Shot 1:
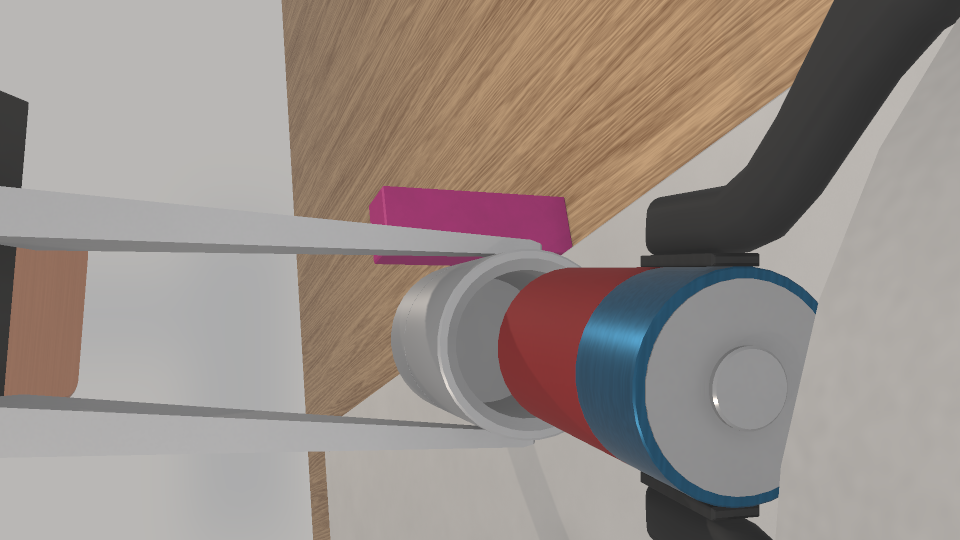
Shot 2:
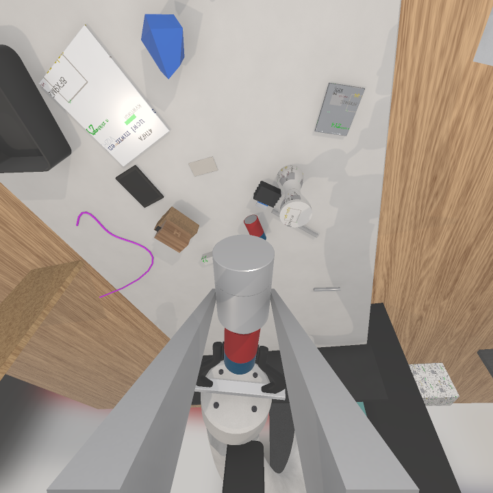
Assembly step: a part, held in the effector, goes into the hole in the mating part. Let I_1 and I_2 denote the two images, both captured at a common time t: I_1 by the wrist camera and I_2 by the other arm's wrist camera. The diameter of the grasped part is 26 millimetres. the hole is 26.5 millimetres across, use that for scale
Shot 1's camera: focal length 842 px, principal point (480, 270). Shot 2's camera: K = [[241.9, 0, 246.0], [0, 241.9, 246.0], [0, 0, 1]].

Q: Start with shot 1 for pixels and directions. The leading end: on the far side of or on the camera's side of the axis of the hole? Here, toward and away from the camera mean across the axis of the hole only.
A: far side
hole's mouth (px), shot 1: (531, 344)
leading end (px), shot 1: (572, 346)
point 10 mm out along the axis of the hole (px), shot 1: (550, 345)
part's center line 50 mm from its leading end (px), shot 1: (745, 387)
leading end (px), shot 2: (243, 319)
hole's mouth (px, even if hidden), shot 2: (243, 311)
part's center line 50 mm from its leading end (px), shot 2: (239, 358)
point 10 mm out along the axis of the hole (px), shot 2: (243, 321)
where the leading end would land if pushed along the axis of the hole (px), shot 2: (243, 308)
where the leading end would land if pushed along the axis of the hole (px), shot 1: (548, 344)
